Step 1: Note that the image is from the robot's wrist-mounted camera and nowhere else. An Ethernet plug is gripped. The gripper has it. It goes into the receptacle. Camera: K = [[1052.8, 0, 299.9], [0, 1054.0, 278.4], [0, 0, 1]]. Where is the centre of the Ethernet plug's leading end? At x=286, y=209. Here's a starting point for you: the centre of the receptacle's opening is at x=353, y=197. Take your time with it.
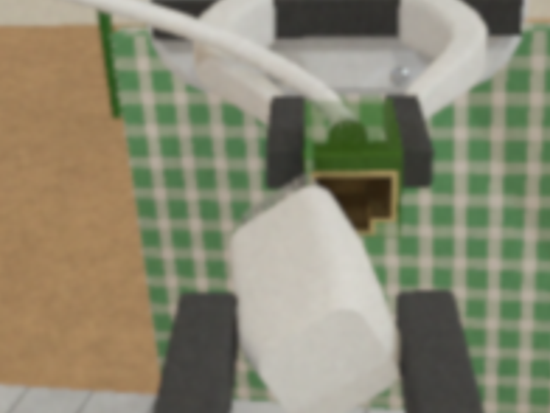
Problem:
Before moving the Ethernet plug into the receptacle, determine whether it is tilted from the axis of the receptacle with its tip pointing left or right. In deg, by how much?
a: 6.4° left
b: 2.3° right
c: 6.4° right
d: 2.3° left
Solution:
a
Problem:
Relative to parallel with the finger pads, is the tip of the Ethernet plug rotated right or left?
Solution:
left
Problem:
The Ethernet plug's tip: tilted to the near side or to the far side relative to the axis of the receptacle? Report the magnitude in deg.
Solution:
far side, 4.2°
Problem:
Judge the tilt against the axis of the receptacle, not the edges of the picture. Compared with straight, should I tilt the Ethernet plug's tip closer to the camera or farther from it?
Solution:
Closer to the camera.
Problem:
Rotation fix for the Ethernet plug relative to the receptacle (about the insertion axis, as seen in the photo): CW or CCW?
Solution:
CW
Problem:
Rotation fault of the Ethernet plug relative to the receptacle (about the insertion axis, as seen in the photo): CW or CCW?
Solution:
CCW
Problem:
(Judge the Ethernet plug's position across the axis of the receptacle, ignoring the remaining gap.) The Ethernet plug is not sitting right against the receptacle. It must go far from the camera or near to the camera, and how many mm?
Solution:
Far from the camera, by 2 mm.
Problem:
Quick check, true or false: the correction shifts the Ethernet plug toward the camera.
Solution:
False
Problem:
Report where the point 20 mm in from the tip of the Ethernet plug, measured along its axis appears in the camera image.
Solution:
x=300, y=261
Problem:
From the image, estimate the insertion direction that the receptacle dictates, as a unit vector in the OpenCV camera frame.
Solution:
[0.01, -0.47, 0.88]
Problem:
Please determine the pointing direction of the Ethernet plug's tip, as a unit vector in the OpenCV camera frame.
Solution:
[-0.10, -0.40, 0.91]
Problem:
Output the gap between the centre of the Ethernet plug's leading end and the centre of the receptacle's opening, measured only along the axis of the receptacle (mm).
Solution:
9 mm
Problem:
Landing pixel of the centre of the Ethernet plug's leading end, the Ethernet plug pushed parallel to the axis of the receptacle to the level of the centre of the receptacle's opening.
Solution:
x=288, y=186
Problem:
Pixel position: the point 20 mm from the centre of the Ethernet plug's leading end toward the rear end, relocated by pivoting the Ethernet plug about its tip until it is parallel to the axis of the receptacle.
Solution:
x=283, y=272
